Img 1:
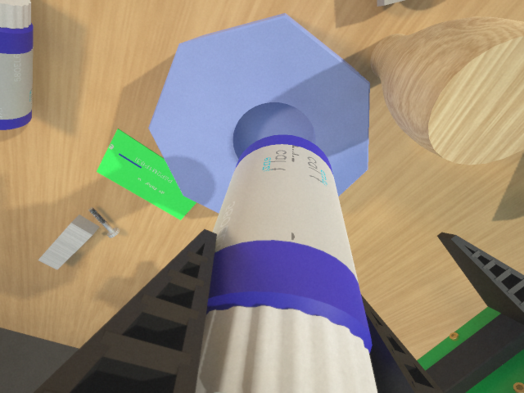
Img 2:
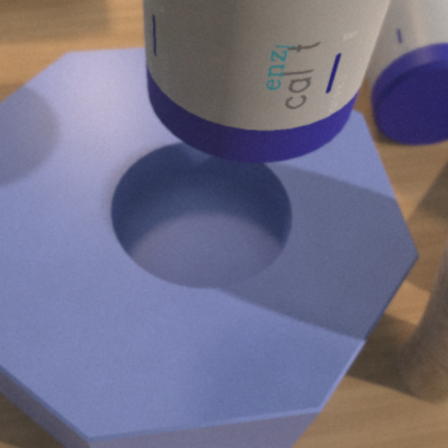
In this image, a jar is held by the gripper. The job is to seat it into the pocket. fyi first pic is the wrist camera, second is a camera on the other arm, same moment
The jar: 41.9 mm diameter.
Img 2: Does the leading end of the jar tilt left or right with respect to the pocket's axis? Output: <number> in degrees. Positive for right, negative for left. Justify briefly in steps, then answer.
Leading end at (249, 92)
20 mm back along its center line: (261, 5)
If it were straight, that would be at (263, 6)
The difference has a component of 2.5 px left
At about 5.67 px/mm, that's 2.5 / 5.67 = 0.4 mm
Its rear end leans asin(0.4 / 20) = 1° that way, so its leading end points right
Answer: 1
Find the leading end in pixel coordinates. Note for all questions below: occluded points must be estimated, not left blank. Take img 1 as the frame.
(282, 176)
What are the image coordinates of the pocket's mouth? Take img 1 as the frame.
(273, 144)
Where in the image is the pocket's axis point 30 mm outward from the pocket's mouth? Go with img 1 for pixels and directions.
(271, 171)
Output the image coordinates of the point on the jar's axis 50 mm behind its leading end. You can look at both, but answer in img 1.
(276, 276)
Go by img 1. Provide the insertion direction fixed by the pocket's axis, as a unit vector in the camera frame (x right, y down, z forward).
[0.07, -0.59, 0.80]
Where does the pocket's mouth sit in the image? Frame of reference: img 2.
(201, 208)
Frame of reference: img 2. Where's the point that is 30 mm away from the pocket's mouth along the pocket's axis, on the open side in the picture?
(209, 129)
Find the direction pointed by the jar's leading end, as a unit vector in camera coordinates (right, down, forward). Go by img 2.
[-0.02, 0.53, 0.85]
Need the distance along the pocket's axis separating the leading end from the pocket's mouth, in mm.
42.0 mm
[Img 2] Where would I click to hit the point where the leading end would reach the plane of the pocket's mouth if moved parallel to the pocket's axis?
(228, 211)
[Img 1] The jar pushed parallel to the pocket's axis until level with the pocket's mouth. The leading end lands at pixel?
(283, 136)
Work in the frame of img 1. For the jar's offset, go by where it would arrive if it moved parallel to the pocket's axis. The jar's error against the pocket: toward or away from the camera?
Toward
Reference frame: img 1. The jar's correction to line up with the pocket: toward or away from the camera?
Away
